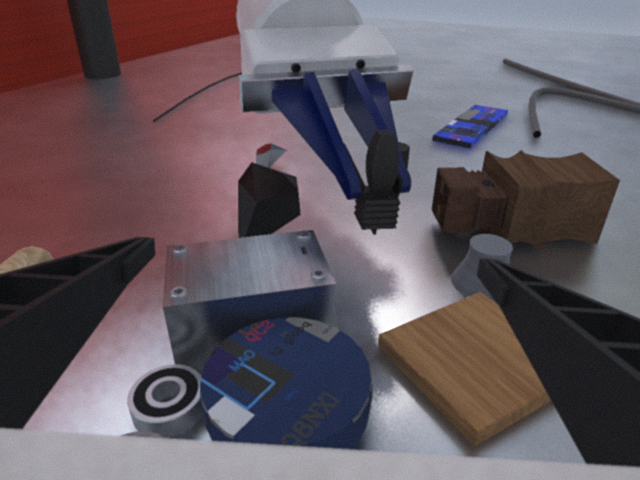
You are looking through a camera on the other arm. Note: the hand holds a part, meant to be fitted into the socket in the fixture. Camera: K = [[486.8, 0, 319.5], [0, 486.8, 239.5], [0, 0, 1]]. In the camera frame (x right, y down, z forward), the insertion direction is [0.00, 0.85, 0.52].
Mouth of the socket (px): [303, 250]
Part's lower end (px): [373, 231]
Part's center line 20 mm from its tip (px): [378, 190]
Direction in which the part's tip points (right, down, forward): [-0.05, 0.86, 0.51]
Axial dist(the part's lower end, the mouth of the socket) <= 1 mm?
Yes
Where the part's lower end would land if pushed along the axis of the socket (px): [373, 232]
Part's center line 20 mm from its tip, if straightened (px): [376, 190]
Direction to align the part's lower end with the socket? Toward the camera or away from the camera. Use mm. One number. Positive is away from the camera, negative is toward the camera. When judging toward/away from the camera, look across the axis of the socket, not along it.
-16.2
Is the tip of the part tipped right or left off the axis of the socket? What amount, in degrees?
3° left
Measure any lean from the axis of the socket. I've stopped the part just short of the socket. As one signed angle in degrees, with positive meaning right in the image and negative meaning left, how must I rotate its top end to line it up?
-3°
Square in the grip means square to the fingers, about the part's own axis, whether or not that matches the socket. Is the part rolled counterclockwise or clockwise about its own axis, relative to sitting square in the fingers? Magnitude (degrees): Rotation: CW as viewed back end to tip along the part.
Can't tell exactly from this view: somewhere between 31° clockwise and 2° counterclockwise. A closer look or another angle would help.
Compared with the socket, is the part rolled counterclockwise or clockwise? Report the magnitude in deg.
Hard to tell from this view: somewhere between 9° clockwise and 24° counterclockwise. A closer look or another angle would help.
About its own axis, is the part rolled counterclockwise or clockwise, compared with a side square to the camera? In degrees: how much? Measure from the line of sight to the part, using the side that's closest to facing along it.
Unclear from this view: somewhere between 7° counterclockwise and 40° counterclockwise. A closer look or another angle would help.
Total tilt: 3°
